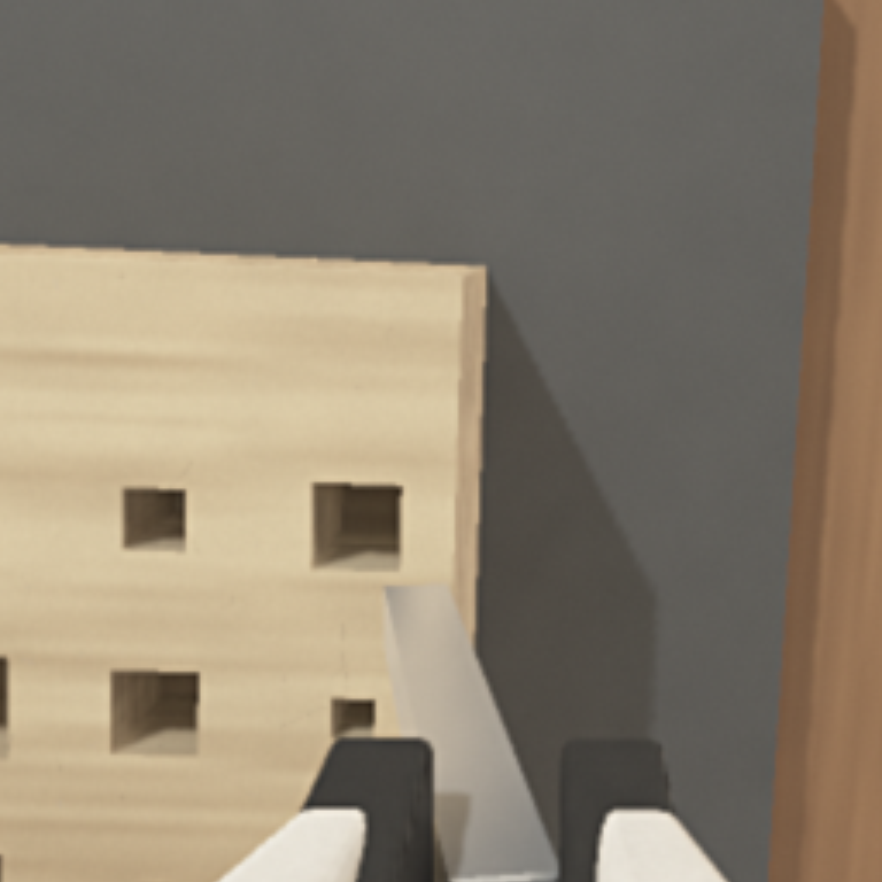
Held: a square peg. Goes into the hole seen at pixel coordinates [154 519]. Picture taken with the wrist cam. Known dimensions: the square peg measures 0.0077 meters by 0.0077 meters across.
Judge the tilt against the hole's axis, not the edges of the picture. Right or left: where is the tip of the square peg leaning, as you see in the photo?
left
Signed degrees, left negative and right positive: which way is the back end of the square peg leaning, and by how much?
+10°
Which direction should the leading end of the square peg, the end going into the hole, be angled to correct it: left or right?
right
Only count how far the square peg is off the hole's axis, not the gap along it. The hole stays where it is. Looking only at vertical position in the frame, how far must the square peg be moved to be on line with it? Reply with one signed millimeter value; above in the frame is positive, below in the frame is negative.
+10 mm
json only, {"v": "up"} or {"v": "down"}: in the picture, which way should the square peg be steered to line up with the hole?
{"v": "up"}
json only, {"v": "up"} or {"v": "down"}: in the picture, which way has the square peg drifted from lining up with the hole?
{"v": "down"}
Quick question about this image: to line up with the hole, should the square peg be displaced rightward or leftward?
It should be displaced leftward.
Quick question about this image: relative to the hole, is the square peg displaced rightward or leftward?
It's displaced rightward.
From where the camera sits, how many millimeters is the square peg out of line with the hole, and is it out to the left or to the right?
34 mm, to the right
